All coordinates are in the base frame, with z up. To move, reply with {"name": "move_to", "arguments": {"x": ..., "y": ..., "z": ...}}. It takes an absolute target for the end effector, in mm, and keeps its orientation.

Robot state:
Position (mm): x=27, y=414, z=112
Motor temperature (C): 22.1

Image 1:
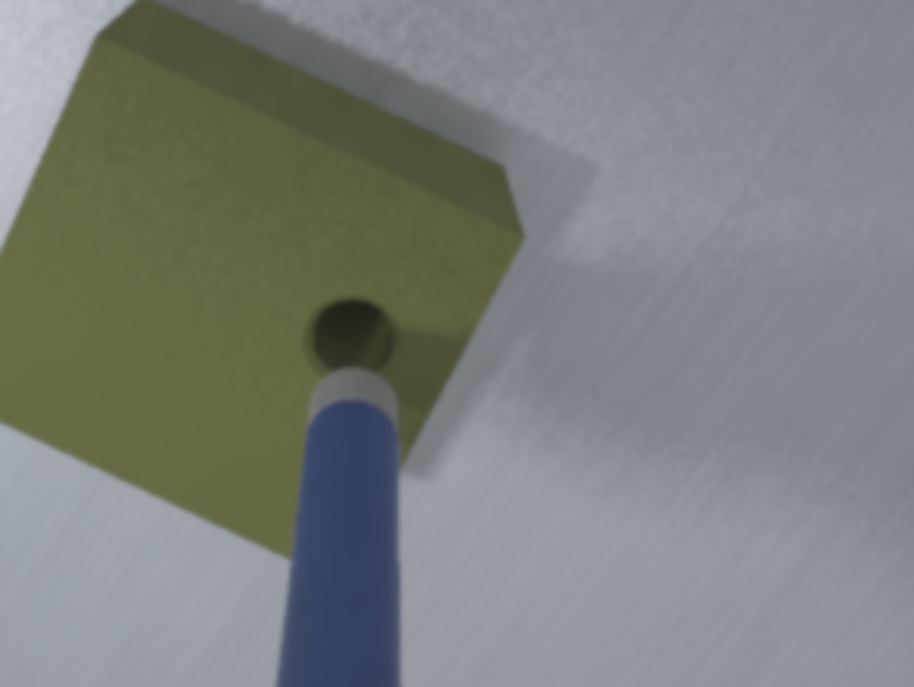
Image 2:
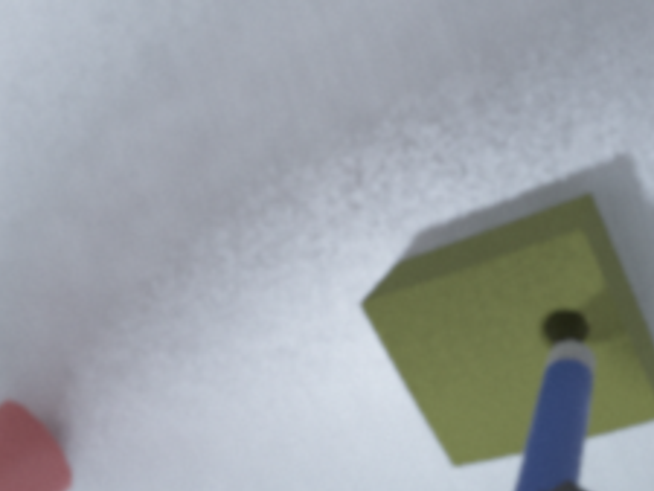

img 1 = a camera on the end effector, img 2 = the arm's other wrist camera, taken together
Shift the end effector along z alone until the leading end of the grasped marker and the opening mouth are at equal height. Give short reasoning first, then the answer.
Now at x=27, y=414, z=112
Move by x=0, y=0, z=-12
x: 27 + 0 = 27
y: 414 + 0 = 414
z: 112 - 12 = 100
So: {"name": "move_to", "arguments": {"x": 27, "y": 414, "z": 100}}
